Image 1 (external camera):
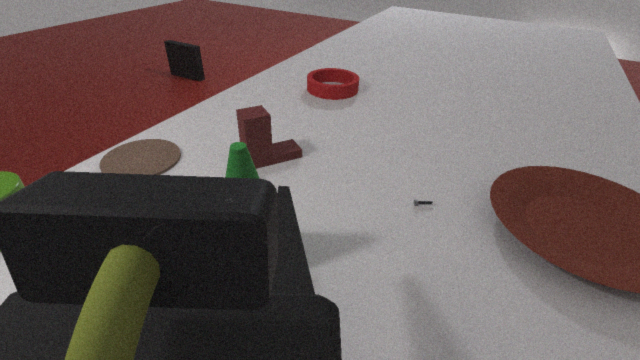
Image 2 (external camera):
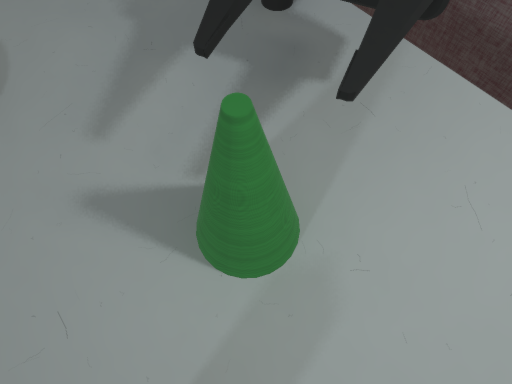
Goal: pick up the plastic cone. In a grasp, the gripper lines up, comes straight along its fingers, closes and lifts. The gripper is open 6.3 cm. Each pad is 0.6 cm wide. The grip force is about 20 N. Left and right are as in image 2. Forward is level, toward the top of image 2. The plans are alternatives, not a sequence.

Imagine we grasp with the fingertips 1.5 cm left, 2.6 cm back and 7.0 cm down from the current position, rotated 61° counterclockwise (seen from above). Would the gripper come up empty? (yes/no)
no

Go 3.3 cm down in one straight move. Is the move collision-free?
Yes.

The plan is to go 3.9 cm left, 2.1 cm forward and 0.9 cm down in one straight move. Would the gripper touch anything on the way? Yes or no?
No
